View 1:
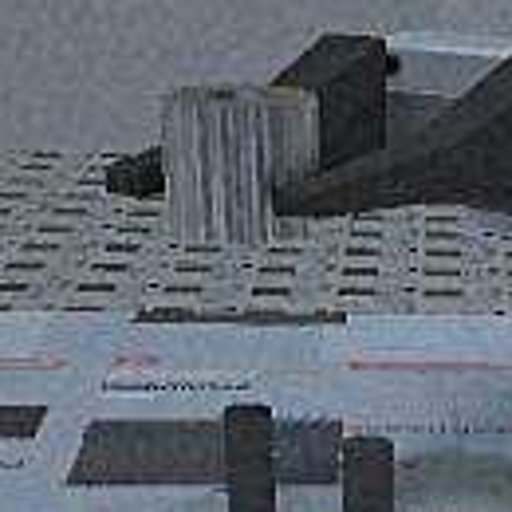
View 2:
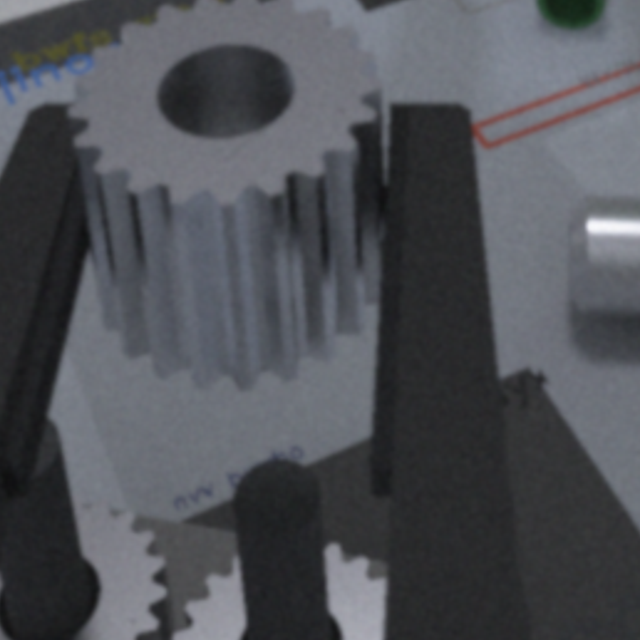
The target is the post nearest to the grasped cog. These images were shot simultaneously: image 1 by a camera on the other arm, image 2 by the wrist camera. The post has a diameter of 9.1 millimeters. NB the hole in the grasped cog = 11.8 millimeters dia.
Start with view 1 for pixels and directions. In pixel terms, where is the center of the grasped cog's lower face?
(244, 227)
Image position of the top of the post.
(247, 410)
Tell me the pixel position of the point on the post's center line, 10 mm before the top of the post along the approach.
(244, 357)
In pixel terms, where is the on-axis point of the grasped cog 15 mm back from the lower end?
(240, 138)
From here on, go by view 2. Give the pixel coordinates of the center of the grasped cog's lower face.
(244, 271)
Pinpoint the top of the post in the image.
(276, 497)
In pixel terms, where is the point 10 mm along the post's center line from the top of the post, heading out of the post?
(270, 433)
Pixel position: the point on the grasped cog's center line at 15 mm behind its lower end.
(232, 151)
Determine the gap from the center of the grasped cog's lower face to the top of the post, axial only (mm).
33
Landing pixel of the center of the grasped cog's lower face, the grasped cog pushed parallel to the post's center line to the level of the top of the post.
(266, 500)
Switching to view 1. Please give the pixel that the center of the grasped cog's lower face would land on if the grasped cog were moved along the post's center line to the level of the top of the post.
(253, 410)
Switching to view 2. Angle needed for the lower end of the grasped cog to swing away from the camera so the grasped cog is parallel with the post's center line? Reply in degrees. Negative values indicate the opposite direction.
0
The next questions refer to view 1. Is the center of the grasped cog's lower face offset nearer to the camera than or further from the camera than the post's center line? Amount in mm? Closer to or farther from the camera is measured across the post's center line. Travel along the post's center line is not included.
0 mm
